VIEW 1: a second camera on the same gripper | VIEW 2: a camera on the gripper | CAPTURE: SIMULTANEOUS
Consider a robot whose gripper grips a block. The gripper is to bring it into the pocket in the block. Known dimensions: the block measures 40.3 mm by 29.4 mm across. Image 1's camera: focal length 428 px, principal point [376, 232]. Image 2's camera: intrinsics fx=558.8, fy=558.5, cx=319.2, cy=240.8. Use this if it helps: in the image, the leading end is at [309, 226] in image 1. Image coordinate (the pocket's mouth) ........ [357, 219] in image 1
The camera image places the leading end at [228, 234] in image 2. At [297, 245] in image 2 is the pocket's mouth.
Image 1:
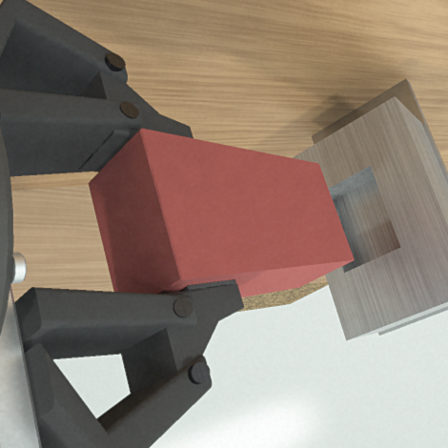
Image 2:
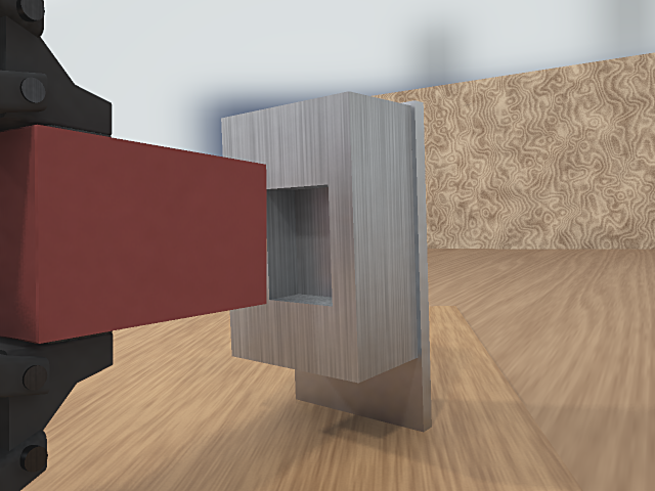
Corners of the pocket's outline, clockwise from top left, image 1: [318, 194], [370, 165], [400, 247], [344, 272]
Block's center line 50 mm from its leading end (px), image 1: [197, 226]
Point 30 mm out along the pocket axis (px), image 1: [323, 209]
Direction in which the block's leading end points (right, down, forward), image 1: [0.53, -0.01, 0.85]
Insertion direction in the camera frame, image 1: [0.42, 0.10, 0.90]
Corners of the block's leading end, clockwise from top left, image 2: [192, 170], [267, 164], [267, 303], [193, 297]
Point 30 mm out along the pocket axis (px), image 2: [233, 251]
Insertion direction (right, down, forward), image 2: [0.65, -0.06, 0.76]
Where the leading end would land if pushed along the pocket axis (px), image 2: [306, 228]
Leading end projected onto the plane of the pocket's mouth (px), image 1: [352, 235]
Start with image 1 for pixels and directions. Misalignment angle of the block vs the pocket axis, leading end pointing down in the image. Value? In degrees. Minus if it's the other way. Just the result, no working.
-7.5
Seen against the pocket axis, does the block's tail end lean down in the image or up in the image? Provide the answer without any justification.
Down
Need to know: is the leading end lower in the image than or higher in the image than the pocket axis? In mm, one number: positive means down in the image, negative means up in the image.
+7.7
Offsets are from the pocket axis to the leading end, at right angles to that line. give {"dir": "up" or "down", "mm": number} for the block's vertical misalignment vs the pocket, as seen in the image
{"dir": "down", "mm": 7.7}
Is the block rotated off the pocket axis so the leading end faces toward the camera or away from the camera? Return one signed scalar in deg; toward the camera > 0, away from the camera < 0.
+5.3
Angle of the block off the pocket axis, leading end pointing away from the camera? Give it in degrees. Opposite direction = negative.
-5.3
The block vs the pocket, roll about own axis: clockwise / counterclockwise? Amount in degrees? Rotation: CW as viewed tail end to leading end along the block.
Clockwise, 0.3°
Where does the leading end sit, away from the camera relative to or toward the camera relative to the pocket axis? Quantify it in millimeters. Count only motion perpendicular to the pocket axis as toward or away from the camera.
Away, 0.6 mm
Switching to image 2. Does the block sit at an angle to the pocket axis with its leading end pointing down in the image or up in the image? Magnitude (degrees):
Down, 2.4°
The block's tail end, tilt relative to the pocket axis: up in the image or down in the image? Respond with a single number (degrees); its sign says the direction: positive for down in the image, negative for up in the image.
-2.4
